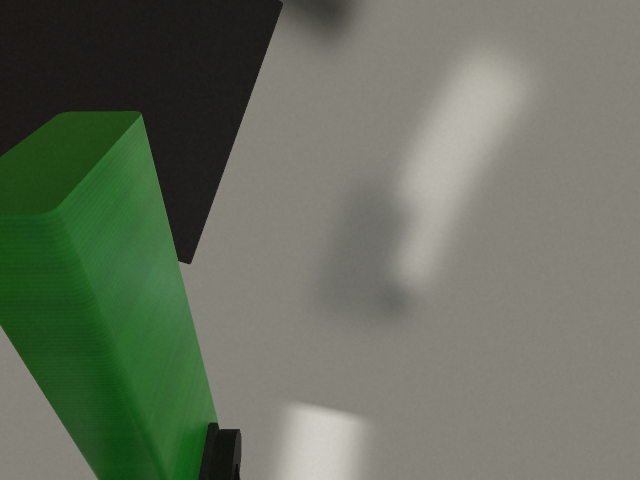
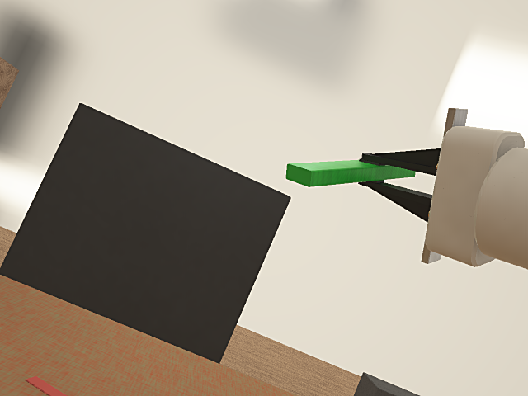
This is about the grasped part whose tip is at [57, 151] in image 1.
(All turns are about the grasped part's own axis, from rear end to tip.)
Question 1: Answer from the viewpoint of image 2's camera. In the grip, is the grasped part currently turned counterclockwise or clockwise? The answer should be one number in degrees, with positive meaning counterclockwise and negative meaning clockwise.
0

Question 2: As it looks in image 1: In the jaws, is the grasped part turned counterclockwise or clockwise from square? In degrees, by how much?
0°

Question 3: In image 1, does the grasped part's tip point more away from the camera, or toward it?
toward
